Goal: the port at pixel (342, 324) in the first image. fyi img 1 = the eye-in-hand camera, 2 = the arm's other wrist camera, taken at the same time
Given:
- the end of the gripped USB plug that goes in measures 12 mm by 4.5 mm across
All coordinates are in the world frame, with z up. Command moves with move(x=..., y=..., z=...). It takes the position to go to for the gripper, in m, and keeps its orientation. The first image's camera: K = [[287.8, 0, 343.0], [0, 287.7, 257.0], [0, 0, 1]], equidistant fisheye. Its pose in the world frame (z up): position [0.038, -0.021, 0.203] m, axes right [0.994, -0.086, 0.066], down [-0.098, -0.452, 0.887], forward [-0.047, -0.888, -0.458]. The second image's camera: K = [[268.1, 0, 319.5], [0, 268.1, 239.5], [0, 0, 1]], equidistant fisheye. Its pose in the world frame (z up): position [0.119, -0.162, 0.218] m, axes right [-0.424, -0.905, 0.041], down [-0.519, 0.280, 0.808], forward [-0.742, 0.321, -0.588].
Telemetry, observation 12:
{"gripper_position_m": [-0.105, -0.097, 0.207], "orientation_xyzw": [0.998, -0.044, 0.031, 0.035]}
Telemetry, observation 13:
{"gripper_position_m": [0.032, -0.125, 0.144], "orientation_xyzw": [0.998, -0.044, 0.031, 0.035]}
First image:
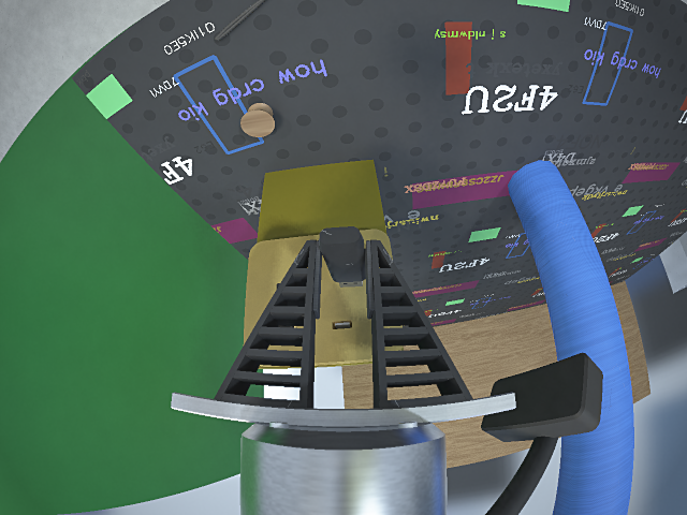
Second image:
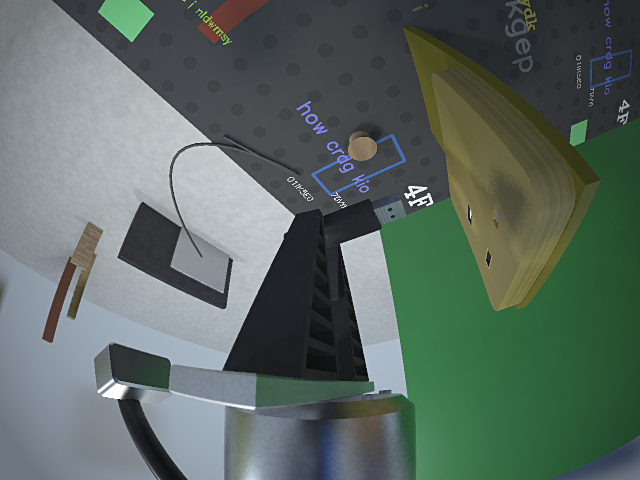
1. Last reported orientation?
[0.998, -0.044, 0.031, 0.035]
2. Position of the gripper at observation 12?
[-0.105, -0.097, 0.207]
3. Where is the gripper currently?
[0.032, -0.125, 0.144]
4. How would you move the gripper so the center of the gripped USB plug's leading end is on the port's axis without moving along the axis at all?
move(x=0.023, y=-0.125, z=0.157)
